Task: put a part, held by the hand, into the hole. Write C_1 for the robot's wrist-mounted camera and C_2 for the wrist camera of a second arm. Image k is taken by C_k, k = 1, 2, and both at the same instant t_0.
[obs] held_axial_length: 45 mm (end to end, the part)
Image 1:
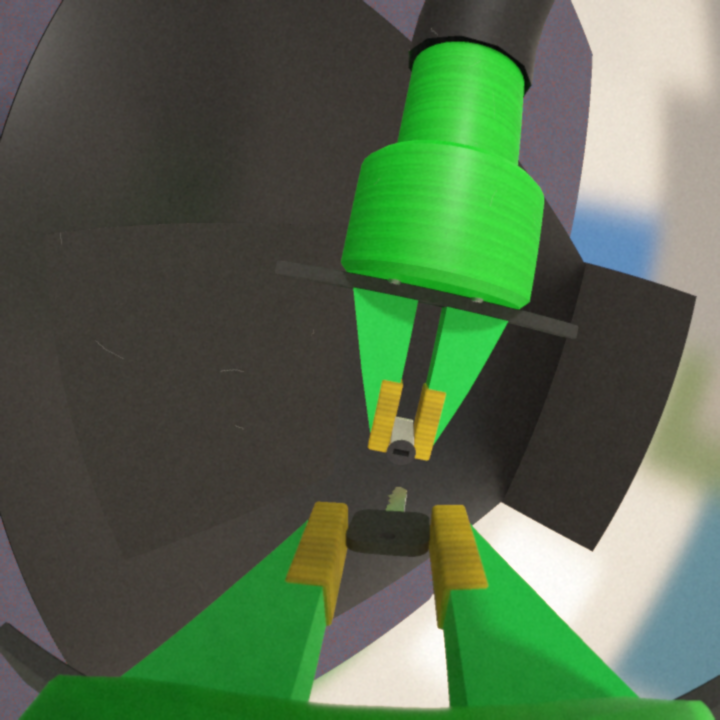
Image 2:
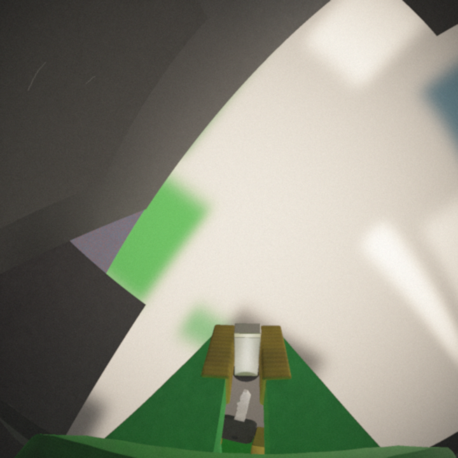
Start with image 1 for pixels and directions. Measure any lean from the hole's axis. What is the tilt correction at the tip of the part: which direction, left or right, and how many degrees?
Left, 3.1°

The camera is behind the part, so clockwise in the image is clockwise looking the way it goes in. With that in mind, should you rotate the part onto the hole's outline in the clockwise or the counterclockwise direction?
Rotate it in the clockwise direction.

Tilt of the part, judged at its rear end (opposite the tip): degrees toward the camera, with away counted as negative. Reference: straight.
17.5°

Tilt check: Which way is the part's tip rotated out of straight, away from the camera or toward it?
The tip is rotated 17.5° away from the camera.

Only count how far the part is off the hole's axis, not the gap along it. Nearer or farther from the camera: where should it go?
nearer

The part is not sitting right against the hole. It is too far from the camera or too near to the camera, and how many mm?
Too far from the camera, by 3 mm.

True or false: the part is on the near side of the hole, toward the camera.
False
